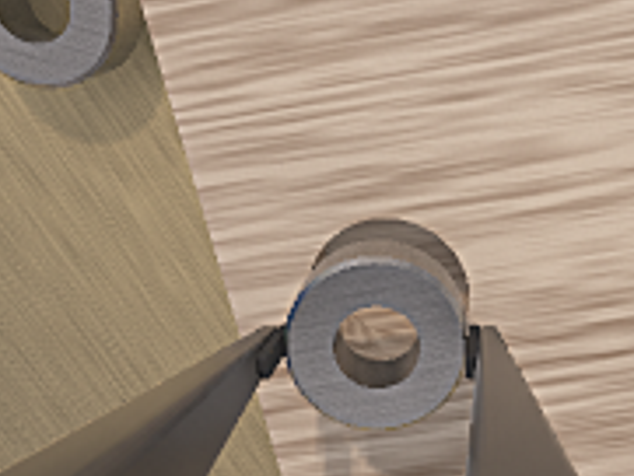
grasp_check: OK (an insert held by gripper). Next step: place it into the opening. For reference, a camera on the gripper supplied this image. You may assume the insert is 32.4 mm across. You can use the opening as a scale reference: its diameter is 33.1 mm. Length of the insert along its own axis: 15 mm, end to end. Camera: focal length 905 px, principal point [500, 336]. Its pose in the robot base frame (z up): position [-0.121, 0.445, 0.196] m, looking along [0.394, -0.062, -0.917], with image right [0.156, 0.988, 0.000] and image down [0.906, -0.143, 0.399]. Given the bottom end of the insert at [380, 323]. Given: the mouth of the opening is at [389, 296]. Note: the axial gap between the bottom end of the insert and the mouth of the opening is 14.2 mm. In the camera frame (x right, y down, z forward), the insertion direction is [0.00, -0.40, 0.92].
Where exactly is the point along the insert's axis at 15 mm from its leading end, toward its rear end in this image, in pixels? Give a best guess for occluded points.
[376, 348]
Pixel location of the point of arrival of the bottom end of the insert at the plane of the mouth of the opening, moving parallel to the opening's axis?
[388, 296]
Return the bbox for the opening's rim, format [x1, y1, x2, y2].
[308, 218, 469, 368]
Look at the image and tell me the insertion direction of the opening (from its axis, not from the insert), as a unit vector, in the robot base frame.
[0.00, 0.00, -1.00]
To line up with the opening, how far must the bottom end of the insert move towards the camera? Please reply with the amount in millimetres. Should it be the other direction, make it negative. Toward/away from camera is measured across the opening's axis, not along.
0.1
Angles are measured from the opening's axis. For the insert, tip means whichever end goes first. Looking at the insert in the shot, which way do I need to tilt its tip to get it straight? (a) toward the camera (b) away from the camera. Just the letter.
a
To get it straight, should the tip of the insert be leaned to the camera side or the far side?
Lean it 6.9° to the camera side.
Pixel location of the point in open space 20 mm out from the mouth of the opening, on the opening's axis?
[376, 334]
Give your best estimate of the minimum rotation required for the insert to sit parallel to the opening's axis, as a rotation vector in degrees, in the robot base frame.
[6, 5, 0]
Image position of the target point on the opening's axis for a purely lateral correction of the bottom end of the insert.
[380, 322]
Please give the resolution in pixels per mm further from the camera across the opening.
4.5
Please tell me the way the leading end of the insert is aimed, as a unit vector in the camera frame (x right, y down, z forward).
[-0.08, -0.31, 0.95]
